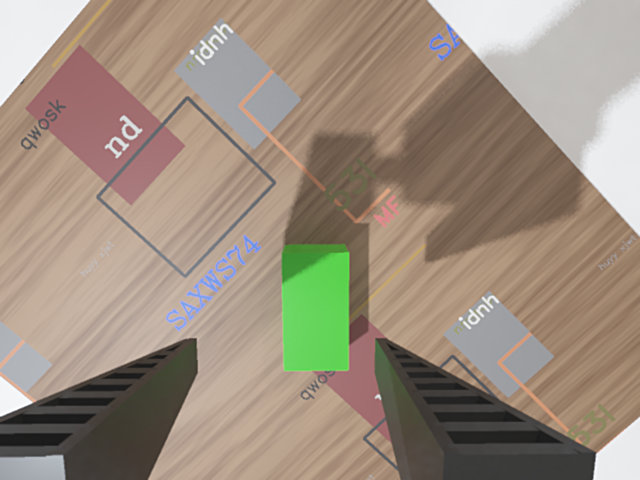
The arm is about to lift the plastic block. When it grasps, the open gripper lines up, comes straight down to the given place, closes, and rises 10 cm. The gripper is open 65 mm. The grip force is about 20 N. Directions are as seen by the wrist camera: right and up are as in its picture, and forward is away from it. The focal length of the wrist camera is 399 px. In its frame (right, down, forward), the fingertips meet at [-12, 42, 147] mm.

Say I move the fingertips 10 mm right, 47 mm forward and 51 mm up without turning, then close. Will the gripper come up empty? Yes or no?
Yes

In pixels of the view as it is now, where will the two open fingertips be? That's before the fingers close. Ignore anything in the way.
[248, 222] and [382, 223]

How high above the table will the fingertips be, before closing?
11 mm

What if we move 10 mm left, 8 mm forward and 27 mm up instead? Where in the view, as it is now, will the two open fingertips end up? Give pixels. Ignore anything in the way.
[178, 280] and [346, 280]

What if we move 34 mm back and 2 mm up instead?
[160, 382] and [391, 381]

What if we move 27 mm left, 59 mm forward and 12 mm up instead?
[179, 297] and [305, 297]

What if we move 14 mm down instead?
[197, 394] and [374, 393]
